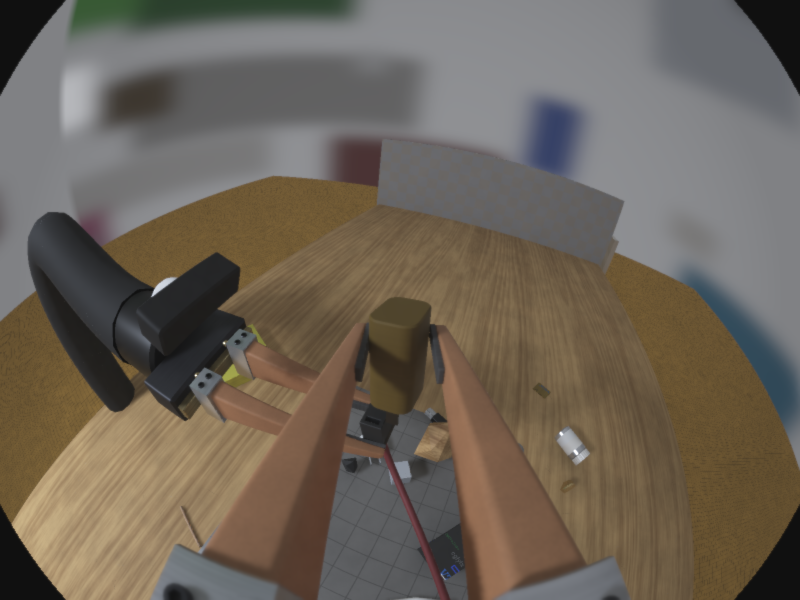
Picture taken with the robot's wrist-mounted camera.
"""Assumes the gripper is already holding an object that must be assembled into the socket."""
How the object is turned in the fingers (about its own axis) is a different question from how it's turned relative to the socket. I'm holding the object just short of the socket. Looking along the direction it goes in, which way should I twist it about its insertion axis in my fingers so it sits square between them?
Counterclockwise

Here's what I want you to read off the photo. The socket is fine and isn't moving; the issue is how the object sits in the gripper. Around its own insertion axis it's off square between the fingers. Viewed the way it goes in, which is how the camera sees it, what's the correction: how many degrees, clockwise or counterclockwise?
20 degrees counterclockwise

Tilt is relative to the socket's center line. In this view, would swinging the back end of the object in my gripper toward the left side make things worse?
No

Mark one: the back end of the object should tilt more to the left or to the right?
left

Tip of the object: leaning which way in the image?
Left

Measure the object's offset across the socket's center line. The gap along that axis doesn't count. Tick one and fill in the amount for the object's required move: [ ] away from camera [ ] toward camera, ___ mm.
Away from camera, 4.9 mm

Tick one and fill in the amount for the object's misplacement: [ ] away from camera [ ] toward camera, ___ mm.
Toward camera, 4.9 mm

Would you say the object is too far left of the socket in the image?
No

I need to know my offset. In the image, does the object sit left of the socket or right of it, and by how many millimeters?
Right of it, 9.8 mm

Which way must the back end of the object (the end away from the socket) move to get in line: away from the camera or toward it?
Toward it
